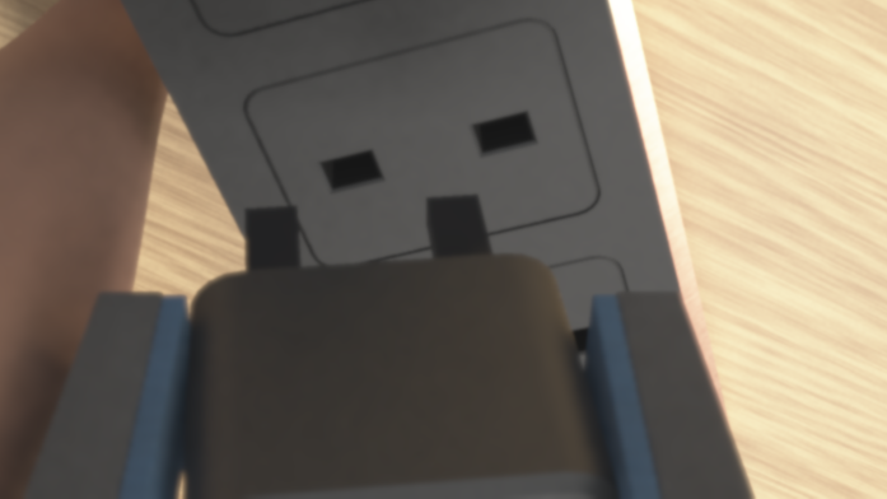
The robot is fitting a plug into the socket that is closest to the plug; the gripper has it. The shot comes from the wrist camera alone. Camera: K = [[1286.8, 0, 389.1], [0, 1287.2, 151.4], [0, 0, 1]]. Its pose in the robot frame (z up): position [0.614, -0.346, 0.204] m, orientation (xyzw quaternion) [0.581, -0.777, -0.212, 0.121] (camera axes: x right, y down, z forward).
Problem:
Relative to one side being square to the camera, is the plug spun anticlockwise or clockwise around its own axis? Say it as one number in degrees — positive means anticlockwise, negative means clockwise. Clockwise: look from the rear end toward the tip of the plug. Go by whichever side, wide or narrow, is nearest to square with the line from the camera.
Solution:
-5
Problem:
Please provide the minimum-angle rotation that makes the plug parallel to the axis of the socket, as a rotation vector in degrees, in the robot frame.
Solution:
[-6, 0, -1]
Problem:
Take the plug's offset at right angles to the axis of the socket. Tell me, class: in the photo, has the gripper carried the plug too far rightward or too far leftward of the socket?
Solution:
It has carried it too far leftward.
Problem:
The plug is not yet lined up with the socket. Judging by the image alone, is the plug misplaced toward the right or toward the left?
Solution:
Toward the left
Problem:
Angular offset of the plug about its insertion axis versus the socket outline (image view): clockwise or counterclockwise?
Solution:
clockwise
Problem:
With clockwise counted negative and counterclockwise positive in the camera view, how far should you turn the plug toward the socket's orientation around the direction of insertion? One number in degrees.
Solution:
+18°
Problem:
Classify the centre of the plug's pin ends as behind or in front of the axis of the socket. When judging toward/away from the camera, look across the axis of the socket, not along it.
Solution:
In front
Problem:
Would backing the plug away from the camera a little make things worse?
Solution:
No
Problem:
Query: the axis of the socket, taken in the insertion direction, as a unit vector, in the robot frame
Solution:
[0.18, 0.00, -0.98]
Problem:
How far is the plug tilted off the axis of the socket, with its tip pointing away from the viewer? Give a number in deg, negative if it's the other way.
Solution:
2
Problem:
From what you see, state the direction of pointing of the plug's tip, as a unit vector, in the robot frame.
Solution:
[0.18, 0.11, -0.98]
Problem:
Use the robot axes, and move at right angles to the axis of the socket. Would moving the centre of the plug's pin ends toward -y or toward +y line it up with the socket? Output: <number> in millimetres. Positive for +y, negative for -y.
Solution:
-5.8
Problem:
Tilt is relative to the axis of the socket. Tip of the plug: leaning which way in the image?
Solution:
Left
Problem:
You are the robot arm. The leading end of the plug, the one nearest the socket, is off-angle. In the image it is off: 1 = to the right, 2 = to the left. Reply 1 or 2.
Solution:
2
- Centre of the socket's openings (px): x=426, y=153
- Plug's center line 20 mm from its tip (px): x=376, y=325
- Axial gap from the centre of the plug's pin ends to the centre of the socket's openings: 20.6 mm
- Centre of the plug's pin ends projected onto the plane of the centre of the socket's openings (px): x=365, y=111
